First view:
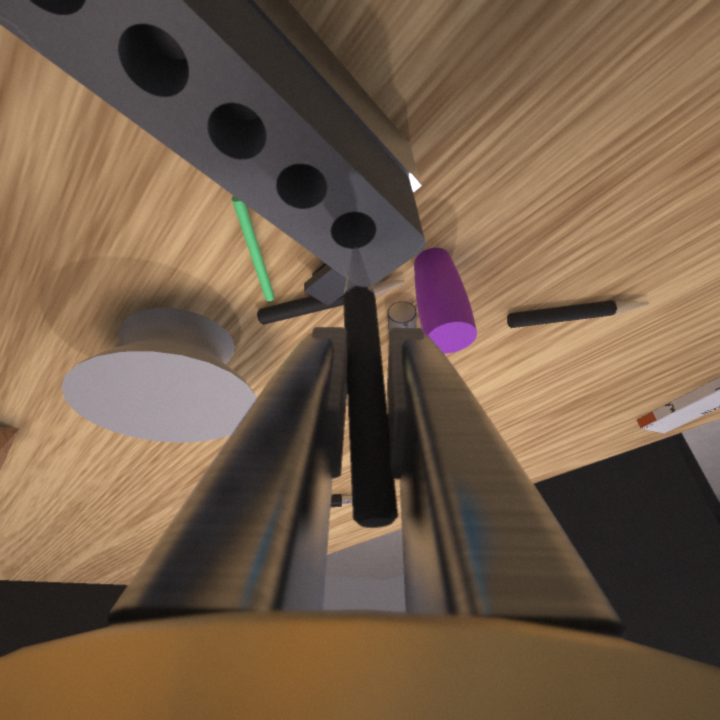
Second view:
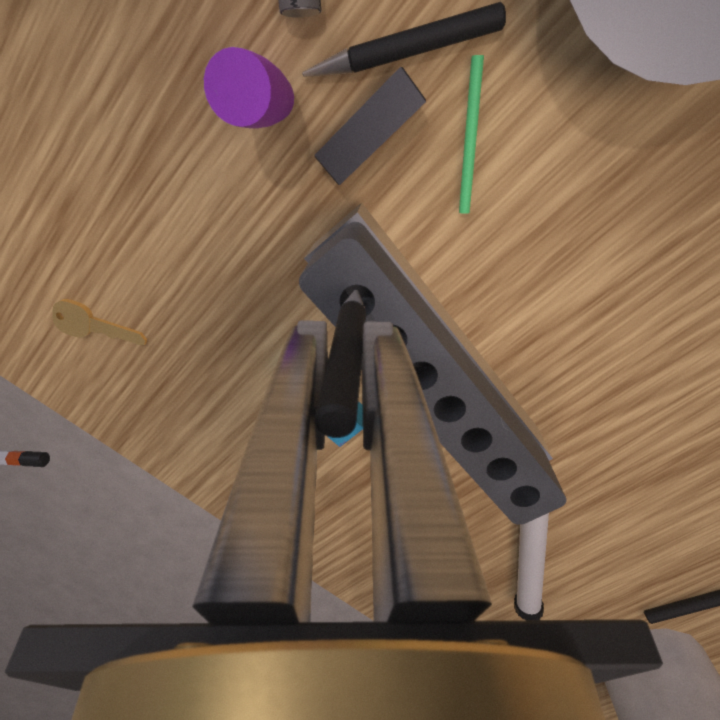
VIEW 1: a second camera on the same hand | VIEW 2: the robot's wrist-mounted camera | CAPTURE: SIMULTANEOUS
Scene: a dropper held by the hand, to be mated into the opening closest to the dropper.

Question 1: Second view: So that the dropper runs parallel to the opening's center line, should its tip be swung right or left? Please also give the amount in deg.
1 degree right

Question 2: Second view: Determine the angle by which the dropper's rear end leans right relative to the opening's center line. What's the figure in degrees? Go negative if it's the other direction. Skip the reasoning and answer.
+1

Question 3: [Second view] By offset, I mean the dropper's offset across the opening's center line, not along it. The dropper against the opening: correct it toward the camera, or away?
away

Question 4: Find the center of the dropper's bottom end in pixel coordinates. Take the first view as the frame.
[355, 249]

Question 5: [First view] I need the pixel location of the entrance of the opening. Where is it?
[353, 231]

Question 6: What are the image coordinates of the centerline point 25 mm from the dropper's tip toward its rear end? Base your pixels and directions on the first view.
[360, 319]

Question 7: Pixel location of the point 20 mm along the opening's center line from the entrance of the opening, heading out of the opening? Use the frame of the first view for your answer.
[359, 285]

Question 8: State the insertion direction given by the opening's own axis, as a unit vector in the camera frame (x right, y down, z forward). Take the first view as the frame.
[-0.07, -0.81, 0.58]

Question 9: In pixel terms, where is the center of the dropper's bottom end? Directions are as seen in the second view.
[356, 292]

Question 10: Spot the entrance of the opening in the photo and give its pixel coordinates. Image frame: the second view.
[357, 301]

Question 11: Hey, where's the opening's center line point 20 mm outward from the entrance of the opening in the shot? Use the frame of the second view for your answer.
[352, 325]

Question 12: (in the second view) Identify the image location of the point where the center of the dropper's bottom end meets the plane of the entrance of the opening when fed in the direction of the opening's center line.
[356, 289]

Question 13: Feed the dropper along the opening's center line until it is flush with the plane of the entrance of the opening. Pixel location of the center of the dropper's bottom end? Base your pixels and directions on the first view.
[355, 243]

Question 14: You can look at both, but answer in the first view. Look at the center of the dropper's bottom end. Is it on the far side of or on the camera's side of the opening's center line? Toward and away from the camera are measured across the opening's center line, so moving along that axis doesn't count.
far side
